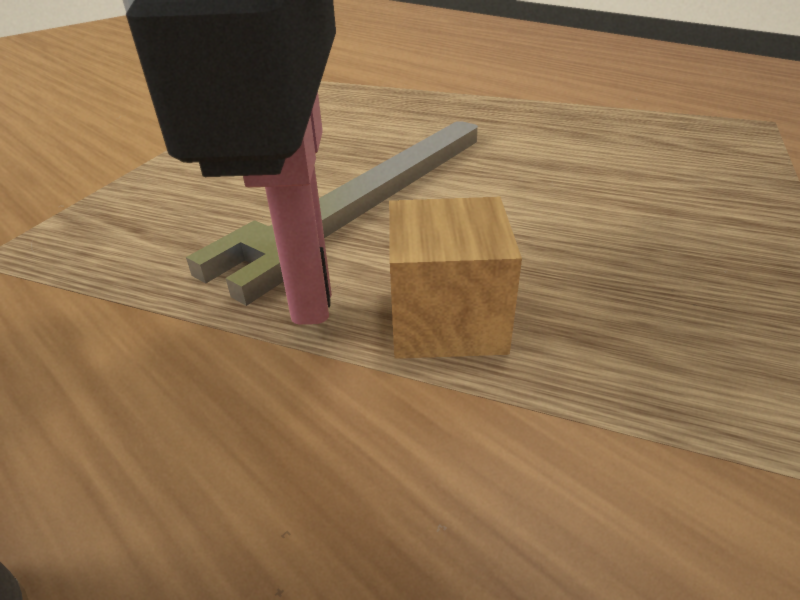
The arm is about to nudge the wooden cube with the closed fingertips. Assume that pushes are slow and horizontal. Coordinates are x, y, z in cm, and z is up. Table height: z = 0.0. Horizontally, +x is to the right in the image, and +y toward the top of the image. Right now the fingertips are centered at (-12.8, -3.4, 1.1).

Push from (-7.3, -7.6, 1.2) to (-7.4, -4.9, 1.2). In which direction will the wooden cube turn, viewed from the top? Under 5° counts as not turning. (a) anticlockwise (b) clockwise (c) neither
b
